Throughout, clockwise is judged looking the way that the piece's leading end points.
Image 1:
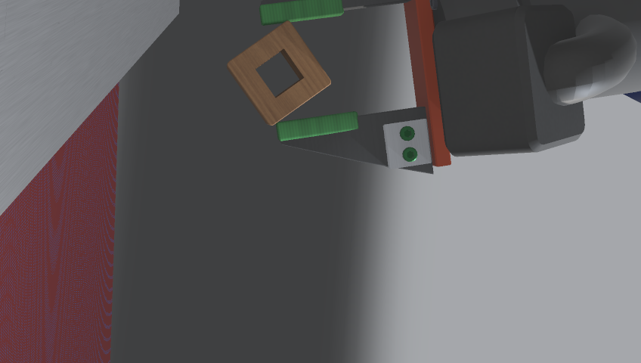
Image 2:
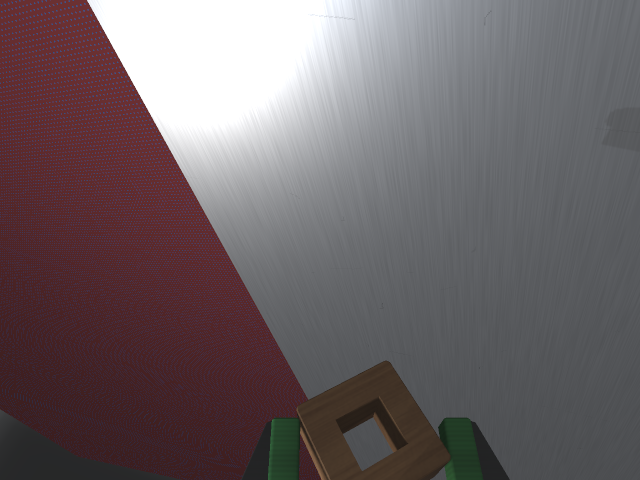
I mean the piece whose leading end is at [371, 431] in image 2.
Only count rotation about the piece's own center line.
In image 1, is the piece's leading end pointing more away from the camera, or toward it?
toward
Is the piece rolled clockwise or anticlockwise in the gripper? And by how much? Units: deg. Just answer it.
27° clockwise
